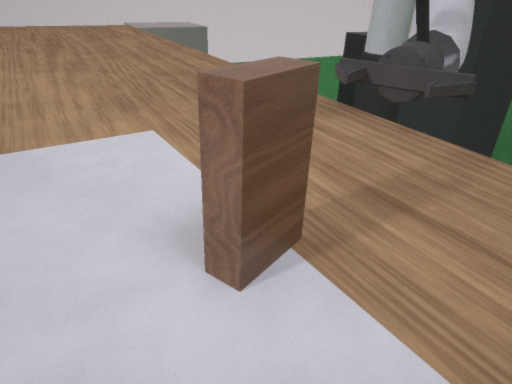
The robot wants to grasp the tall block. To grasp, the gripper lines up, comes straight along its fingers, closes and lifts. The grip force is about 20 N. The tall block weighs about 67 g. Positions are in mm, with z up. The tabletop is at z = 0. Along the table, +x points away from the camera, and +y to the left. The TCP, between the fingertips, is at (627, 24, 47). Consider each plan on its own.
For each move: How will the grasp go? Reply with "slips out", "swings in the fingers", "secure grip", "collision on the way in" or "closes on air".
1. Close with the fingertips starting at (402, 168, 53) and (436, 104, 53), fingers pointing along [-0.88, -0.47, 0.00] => secure grip
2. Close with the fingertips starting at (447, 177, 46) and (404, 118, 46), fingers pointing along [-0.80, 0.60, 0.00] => secure grip
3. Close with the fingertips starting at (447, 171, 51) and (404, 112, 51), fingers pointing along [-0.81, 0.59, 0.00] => secure grip
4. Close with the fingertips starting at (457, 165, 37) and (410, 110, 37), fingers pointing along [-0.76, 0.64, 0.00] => secure grip
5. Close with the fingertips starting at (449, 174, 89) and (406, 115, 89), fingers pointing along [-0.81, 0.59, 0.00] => secure grip
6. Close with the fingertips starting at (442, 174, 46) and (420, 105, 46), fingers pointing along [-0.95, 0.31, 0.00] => secure grip
